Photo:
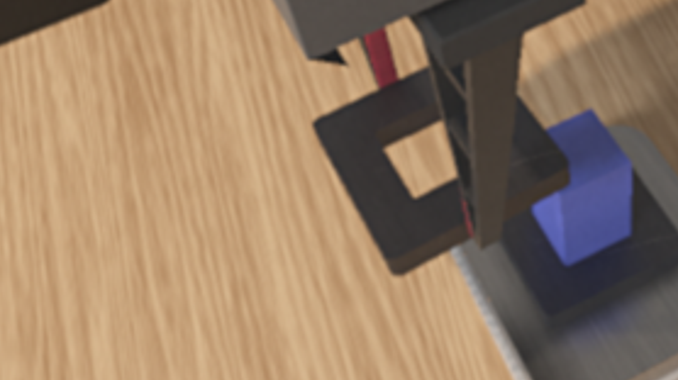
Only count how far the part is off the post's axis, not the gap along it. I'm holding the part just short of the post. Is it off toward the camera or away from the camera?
It's off toward the camera.

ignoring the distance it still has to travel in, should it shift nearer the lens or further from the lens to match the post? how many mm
further from the lens, 15.0 mm

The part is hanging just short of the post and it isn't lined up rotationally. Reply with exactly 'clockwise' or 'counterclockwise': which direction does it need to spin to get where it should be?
clockwise

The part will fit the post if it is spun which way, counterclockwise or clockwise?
clockwise

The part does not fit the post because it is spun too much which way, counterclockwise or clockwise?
counterclockwise

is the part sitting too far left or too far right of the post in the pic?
too far left

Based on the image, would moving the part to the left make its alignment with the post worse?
Yes
